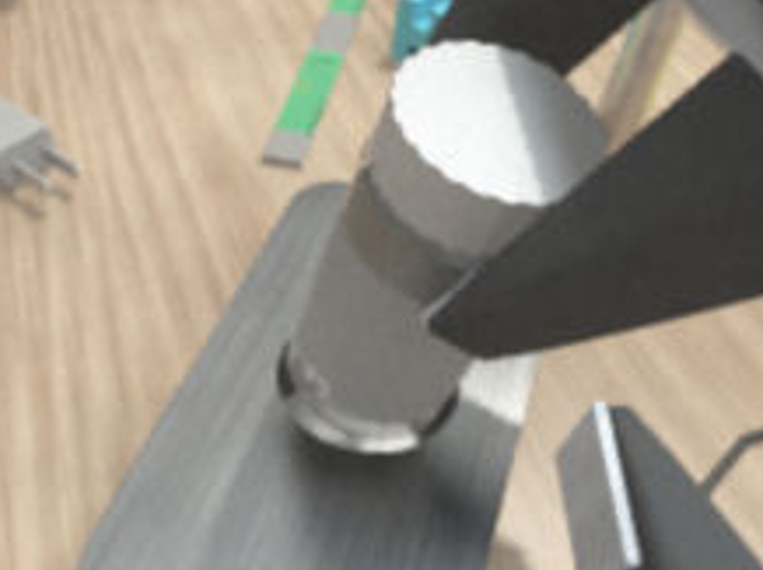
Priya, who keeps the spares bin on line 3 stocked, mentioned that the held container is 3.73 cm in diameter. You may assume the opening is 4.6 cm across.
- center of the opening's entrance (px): [367, 376]
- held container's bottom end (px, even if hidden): [365, 373]
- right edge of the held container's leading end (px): [432, 393]
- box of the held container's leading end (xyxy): [295, 315, 432, 436]
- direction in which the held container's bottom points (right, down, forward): [-0.18, 0.47, 0.86]
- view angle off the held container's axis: 37 deg
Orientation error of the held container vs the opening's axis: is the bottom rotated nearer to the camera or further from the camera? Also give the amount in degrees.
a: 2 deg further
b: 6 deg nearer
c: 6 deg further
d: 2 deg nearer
c
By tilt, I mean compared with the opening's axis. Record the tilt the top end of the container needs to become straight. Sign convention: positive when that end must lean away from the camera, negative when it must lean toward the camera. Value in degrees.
6°
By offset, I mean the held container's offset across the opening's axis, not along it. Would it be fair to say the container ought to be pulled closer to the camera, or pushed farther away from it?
pushed
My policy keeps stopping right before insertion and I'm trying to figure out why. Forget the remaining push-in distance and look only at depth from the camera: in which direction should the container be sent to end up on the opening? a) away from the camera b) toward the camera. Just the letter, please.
a
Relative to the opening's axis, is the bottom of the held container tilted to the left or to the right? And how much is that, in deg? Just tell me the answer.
left, 10 deg
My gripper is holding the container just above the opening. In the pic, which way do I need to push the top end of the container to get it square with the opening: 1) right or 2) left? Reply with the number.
2
